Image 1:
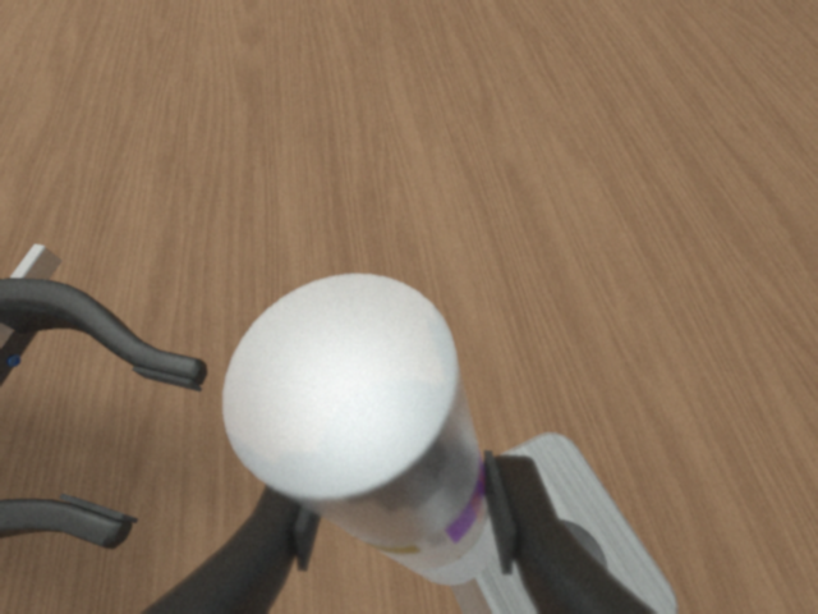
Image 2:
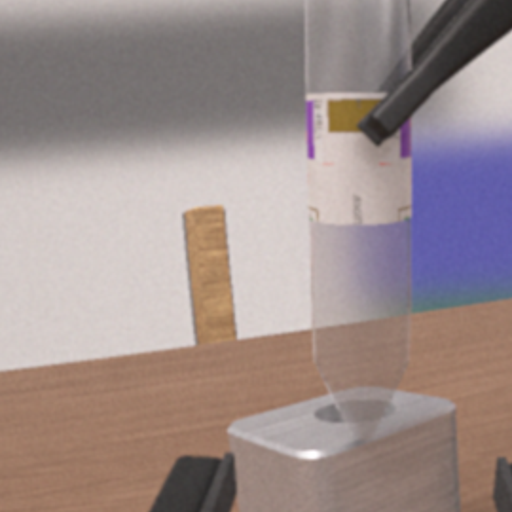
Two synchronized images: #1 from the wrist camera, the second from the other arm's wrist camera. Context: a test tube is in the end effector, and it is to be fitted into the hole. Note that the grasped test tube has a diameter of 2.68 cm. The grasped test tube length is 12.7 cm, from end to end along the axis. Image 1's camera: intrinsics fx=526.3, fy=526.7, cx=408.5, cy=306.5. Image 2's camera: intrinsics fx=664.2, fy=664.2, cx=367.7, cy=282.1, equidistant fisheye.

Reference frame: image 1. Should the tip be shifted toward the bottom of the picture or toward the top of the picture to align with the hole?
down
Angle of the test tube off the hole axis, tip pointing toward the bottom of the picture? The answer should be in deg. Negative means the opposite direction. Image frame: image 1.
-1
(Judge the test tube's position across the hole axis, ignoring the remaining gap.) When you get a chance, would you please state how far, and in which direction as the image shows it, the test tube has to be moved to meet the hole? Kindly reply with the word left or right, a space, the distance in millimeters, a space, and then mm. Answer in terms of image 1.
right 32.6 mm
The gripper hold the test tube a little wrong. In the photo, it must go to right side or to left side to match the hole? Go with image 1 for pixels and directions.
Right side
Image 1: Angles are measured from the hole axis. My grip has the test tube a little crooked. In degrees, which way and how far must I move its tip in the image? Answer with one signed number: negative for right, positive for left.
11°
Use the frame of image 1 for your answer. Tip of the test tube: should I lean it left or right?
Left.
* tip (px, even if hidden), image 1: (457, 543)
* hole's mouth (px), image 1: (562, 566)
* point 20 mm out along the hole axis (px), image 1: (581, 556)
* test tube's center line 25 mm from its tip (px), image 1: (447, 529)
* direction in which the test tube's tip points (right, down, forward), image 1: [0.18, 0.52, 0.83]
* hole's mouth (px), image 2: (355, 410)
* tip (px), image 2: (362, 434)
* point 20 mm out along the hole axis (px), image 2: (350, 353)
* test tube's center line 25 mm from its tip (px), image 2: (361, 354)
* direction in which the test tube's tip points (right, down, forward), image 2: [0.01, 0.97, 0.26]
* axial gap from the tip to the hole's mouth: 1.9 mm
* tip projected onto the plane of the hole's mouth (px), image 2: (363, 440)
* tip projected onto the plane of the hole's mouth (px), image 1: (456, 544)
